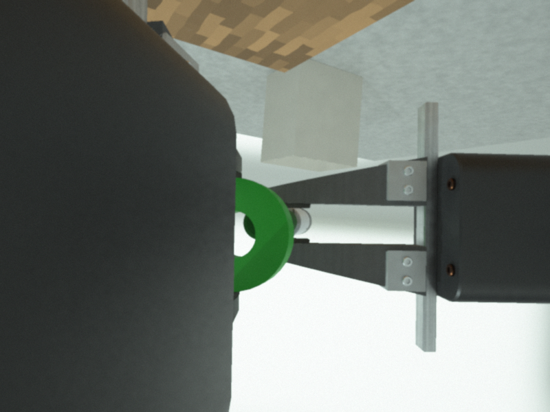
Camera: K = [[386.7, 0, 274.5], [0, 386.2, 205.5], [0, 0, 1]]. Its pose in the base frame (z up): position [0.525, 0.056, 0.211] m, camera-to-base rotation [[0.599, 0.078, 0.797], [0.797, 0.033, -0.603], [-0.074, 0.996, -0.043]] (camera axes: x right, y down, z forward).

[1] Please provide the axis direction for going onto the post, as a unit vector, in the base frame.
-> [0.90, -0.43, -0.02]
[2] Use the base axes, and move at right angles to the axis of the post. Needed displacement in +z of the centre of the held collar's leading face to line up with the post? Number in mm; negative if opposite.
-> -4.5
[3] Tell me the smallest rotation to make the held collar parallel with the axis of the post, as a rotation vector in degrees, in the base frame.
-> [1, 1, -2]
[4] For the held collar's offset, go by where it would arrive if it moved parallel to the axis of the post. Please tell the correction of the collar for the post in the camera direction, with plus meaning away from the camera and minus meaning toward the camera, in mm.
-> -6.4 mm
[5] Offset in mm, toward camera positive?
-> -6.4 mm
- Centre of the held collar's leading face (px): (241, 233)
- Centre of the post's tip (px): (258, 223)
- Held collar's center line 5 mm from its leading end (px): (237, 234)
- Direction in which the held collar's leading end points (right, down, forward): [0.23, 0.06, 0.97]
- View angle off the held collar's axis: 18°
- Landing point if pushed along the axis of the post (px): (242, 233)
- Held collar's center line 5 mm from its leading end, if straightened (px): (237, 234)
